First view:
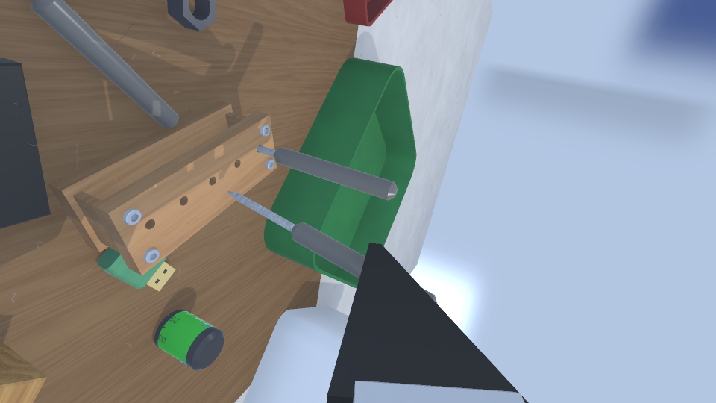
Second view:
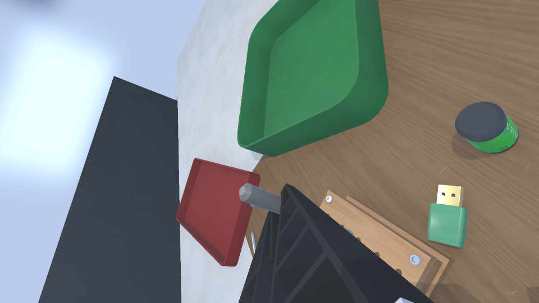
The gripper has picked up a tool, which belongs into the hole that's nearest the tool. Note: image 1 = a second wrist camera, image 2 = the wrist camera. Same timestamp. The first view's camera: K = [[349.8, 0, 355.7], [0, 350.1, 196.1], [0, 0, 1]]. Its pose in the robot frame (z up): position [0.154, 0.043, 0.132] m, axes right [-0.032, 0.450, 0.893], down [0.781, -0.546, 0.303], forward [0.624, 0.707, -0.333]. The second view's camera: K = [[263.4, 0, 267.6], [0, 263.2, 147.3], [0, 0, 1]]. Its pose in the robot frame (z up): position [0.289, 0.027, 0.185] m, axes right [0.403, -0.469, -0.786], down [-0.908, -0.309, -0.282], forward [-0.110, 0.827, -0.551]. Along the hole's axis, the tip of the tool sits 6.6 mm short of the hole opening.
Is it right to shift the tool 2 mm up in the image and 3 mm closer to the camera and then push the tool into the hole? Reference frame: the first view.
No. Tilt the tool's back end 7° up in the image and 4° closer to the camera, pivoting on its tip. Then make that move, and push it straight in.

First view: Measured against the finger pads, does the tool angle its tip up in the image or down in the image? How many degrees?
13° up
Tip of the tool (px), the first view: (228, 191)
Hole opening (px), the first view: (212, 181)
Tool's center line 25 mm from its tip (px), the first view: (277, 219)
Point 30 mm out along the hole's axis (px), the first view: (272, 203)
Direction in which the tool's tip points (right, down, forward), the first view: [-0.86, -0.43, 0.27]
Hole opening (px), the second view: (358, 240)
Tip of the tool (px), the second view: (353, 234)
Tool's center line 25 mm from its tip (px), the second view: (330, 225)
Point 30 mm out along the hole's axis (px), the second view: (326, 235)
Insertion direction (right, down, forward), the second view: [0.79, 0.28, 0.55]
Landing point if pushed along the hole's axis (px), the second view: (359, 235)
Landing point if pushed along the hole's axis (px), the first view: (215, 186)

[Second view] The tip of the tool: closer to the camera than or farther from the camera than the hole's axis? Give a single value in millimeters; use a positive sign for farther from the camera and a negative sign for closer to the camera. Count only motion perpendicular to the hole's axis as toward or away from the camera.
-1

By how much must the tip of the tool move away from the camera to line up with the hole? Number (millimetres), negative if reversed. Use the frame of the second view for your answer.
1
